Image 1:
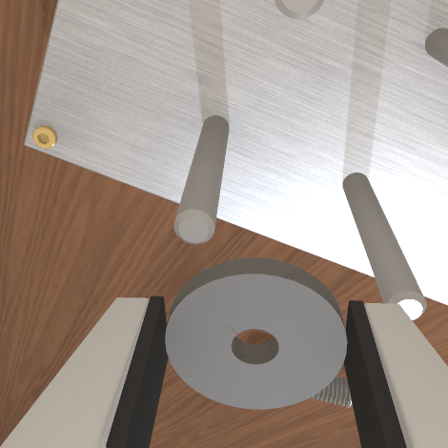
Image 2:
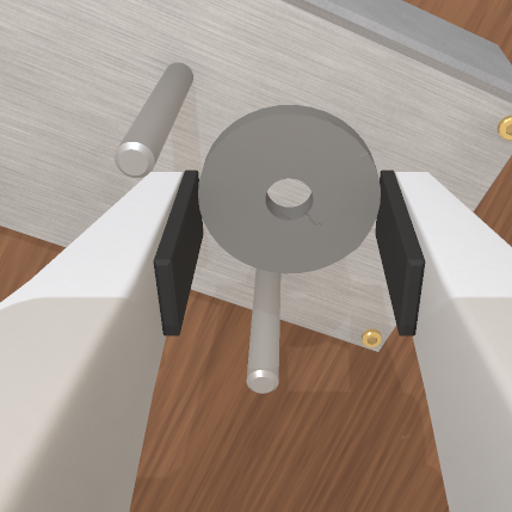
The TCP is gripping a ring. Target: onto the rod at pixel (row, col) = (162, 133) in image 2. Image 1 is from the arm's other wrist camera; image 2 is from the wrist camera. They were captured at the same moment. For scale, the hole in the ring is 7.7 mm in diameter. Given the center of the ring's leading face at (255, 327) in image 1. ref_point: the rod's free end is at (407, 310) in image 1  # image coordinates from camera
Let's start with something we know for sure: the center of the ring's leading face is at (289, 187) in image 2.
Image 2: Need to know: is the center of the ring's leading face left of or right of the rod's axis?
right
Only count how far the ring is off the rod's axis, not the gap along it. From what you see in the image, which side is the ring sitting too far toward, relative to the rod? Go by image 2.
The right
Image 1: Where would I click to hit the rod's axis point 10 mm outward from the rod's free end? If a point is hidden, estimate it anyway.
(426, 354)
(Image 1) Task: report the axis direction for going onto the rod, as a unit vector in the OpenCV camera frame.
[0.06, -0.42, 0.91]
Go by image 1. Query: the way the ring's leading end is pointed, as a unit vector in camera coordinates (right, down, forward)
[0.06, -0.42, 0.91]
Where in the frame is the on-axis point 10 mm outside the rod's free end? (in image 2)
(118, 189)
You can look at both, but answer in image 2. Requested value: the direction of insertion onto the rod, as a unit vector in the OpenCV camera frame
[0.00, -0.48, 0.88]
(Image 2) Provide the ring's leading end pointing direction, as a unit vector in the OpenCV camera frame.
[0.00, -0.48, 0.88]
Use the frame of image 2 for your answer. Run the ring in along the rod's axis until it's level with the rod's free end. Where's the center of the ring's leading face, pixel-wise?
(289, 169)
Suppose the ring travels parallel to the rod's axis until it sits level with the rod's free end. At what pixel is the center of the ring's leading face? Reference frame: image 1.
(255, 300)
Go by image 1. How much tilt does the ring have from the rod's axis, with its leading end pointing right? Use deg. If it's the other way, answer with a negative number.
0.0
